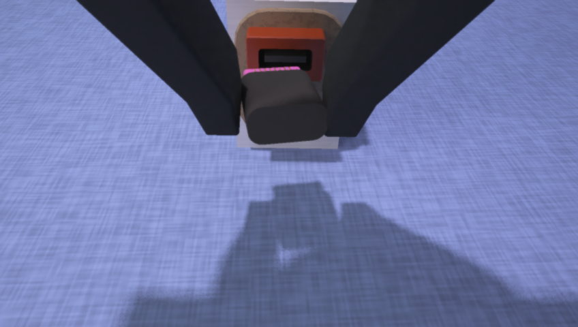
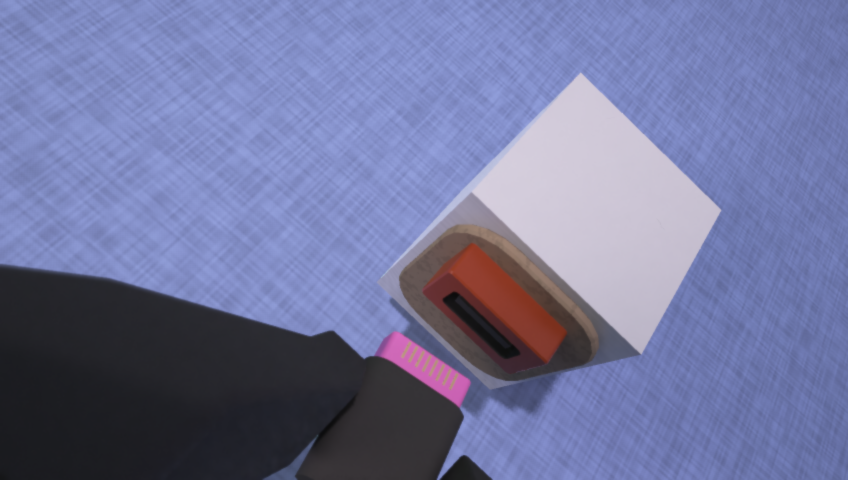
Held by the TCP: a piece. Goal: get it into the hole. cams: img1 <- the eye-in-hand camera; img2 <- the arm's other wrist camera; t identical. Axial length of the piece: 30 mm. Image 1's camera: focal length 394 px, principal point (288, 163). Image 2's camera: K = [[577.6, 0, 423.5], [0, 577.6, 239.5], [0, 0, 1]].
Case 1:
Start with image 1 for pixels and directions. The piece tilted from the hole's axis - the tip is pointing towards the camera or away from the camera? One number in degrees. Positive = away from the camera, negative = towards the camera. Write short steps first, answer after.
Tip at (272, 79)
20 mm back along its center line: (282, 107)
If it were straight, that would be at (270, 113)
The difference has a component of 5.1 px towards the camera
At about 3.01 px/mm, that's 5.1 / 3.01 = 1.7 mm
Its back end leans asin(1.7 / 20) = 5° that way, so its tip points away from the camera
Answer: 5
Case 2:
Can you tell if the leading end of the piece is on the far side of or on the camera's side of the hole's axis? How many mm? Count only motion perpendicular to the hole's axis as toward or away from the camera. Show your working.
Image 1: tip at (272, 79), hole at (285, 60)
Image 2: tip at (427, 360), hole at (480, 326)
Let g be the gap along the axis, d the offset away from image 1's camera, and s the offset to the right in image 1
s ≈ -4.3 mm
In image 1 it looks 5.9 mm out along the axis: 0.43 g + 0.9 d + 0.03 s = 5.9
In image 2 it looks 11.6 mm out along the axis: 0.9 g + 0.43 d + 0.11 s = 11.6
Solving: g = 13.2 mm, d = 0.4 mm
Answer: 0.4 mm to the far side
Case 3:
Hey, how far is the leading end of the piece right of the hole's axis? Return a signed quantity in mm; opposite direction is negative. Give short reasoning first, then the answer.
Tip at (272, 79), hole at (285, 60)
Gap along the axis ≈ 13.2 mm
Pushed straight in, it lands at (272, 60)
Its miss has a component of 12.3 px left
Scale that way ≈ 2.88 px/mm
Offset = 12.3 / 2.88 = 4.3 mm
Answer: -4.3
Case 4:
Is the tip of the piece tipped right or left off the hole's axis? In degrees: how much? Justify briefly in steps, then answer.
Tip at (272, 79)
20 mm back along its center line: (282, 107)
If it were straight, that would be at (270, 113)
The difference has a component of 12.0 px right
At about 3.54 px/mm, that's 12.0 / 3.54 = 3.4 mm
Its back end leans asin(3.4 / 20) = 10° that way, so its tip points left
Answer: 10° left
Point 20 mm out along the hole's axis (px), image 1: (285, 89)
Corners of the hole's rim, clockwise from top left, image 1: (258, 48), (312, 49), (311, 71), (258, 70)
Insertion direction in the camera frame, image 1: [-0.01, -0.65, 0.76]
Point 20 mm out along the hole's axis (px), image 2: (422, 402)
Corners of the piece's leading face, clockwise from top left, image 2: (382, 339), (395, 329), (473, 381), (456, 388)
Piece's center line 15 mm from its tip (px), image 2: (391, 429)
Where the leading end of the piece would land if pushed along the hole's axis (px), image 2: (464, 312)
